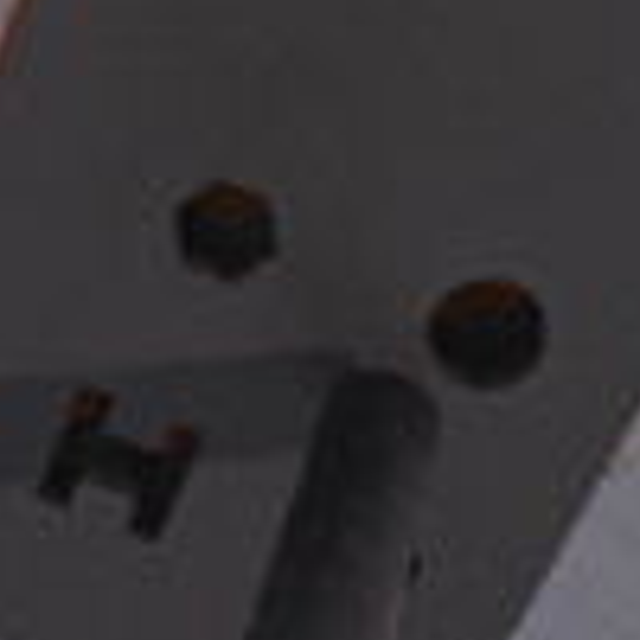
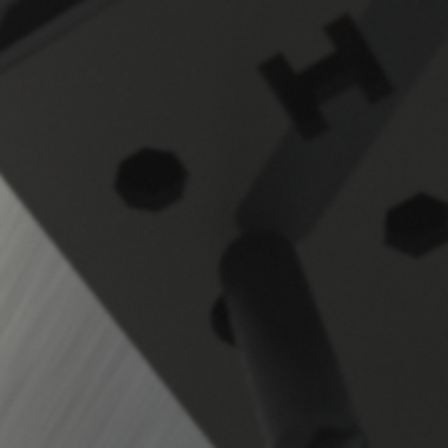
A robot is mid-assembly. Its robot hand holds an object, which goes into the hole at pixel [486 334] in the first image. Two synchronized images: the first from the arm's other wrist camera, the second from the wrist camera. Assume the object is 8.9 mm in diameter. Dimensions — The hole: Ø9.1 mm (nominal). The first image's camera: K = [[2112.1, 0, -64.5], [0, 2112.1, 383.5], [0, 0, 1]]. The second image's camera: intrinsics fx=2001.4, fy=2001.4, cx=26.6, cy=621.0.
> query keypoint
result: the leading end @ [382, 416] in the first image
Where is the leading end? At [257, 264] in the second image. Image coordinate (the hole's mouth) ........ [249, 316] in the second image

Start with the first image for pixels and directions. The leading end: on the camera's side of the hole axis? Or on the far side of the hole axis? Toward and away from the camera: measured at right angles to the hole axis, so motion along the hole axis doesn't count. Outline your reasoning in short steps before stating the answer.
The first image: leading end at [382, 416], hole at [486, 334]
The second image: leading end at [257, 264], hole at [249, 316]
Let g be the gap along the axis, d the offset away from the first image's camera, and s the offset to the right in the first image
s ≈ -8.7 mm
In the first image it looks 4.2 mm out along the axis: 0.38 g + 0.92 d + 0.06 s = 4.2
In the second image it looks -5.4 mm out along the axis: 0.58 g - 0.44 d + 0.69 s = -5.4
Solving: g = 3.8 mm, d = 3.6 mm
=> Far side
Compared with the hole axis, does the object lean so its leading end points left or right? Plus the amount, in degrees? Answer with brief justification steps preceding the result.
Leading end at [382, 416]
20 mm back along its center line: [343, 552]
If it were straight, that would be at [396, 536]
The difference has a component of 55.8 px left
At about 15.03 px/mm, that's 55.8 / 15.03 = 3.7 mm
Its tail end leans asin(3.7 / 20) = 11° that way, so its leading end points right
=> Right, 11°
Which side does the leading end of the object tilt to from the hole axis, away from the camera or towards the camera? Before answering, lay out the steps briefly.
Leading end at [382, 416]
20 mm back along its center line: [343, 552]
If it were straight, that would be at [396, 536]
The difference has a component of 10.4 px away from the camera
At about 13.22 px/mm, that's 10.4 / 13.22 = 0.8 mm
Its tail end leans asin(0.8 / 20) = 2° that way, so its leading end points towards the camera
=> Towards
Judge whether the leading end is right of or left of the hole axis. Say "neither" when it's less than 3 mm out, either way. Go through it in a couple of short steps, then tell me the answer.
Leading end at [382, 416], hole at [486, 334]
Gap along the axis ≈ 3.7 mm
Pushed straight in, it lands at [380, 397]
Its miss has a component of 115.8 px left
Scale that way ≈ 13.38 px/mm
Offset = 115.8 / 13.38 = 8.7 mm
=> Left
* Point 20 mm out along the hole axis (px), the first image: [514, 444]
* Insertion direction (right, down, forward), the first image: [0.14, -0.39, 0.91]
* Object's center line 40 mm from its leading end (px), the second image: [312, 433]
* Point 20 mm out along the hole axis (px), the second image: [264, 424]
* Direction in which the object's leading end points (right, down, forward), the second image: [-0.03, -0.54, 0.84]
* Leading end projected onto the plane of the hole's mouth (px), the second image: [254, 246]
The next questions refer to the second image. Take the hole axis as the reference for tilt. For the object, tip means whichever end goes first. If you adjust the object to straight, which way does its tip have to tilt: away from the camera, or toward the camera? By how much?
Toward the camera, 10 degrees
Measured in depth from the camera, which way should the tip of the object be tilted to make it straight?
Toward the camera
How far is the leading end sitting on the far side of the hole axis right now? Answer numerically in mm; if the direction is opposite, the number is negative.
-9.2
